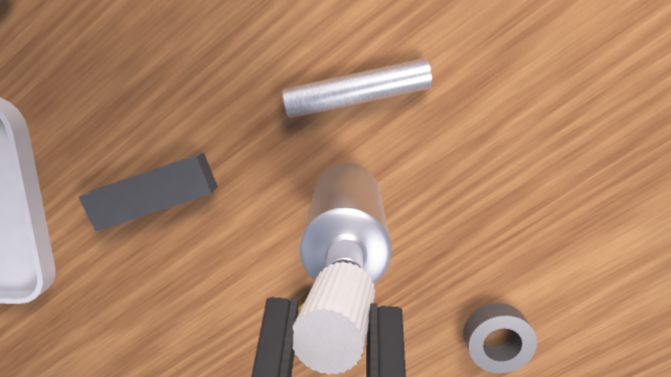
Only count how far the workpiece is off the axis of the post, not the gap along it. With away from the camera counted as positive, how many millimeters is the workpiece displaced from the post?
-1 mm
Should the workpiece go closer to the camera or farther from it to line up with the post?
Farther
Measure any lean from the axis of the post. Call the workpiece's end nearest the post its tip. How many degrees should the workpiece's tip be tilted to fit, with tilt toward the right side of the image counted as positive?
-8°
